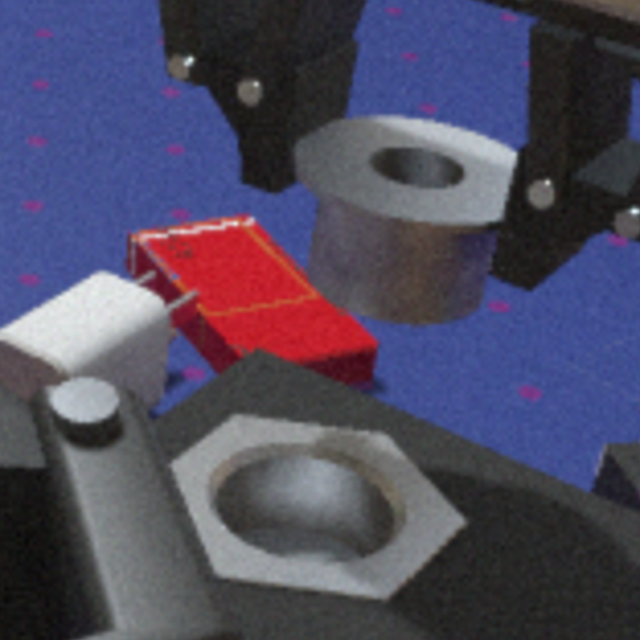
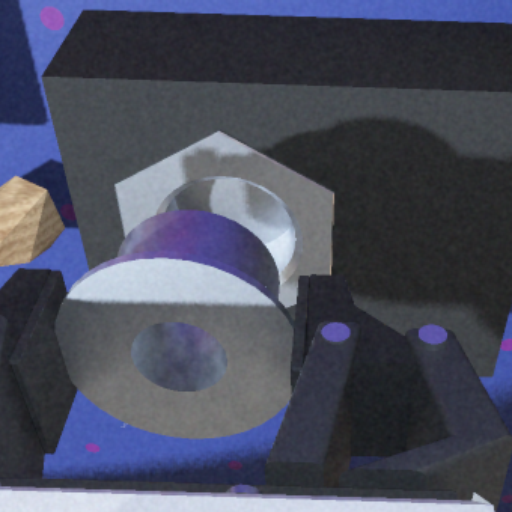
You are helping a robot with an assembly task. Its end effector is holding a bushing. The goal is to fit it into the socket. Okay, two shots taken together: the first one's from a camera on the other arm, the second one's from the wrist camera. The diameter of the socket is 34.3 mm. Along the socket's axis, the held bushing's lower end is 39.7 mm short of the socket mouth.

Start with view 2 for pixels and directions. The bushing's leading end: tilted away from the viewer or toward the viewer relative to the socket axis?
away

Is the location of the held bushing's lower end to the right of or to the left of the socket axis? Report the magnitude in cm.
left, 0.47 cm

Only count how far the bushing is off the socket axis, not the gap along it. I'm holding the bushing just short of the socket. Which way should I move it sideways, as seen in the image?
Right.

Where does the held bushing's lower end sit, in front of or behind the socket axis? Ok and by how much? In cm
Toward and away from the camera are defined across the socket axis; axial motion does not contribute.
in front, 1.98 cm

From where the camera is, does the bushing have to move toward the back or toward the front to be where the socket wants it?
back

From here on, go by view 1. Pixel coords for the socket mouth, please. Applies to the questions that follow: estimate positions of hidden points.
(306, 500)

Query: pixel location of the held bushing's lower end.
(394, 280)

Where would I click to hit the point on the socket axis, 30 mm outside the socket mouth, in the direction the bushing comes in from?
(328, 367)

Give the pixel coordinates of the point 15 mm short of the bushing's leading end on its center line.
(409, 207)

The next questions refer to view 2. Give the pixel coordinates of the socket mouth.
(228, 241)

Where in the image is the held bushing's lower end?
(198, 279)

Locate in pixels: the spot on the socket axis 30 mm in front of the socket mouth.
(212, 321)

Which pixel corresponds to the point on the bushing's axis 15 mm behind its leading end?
(186, 329)

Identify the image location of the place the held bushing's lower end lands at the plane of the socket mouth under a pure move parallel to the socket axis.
(223, 171)

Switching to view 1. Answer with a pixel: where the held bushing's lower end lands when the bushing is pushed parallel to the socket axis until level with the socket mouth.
(361, 455)
